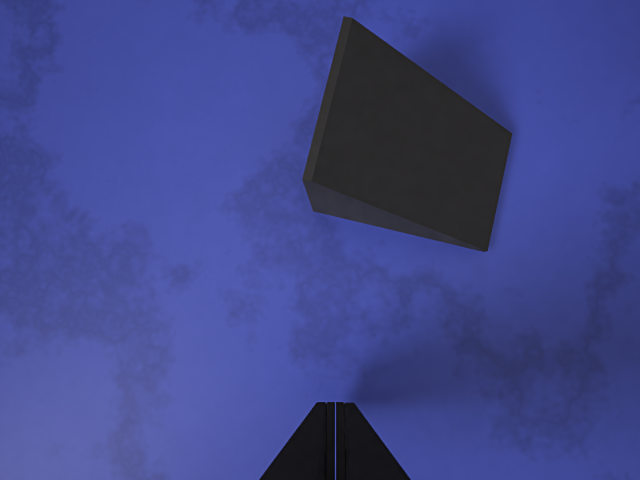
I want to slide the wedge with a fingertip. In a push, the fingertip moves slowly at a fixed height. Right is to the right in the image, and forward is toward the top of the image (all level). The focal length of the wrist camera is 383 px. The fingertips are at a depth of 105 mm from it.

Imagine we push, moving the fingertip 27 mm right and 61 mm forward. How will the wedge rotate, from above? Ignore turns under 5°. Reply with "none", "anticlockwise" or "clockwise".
anticlockwise

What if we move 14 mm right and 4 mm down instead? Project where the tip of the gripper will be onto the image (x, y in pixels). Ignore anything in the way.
(384, 414)
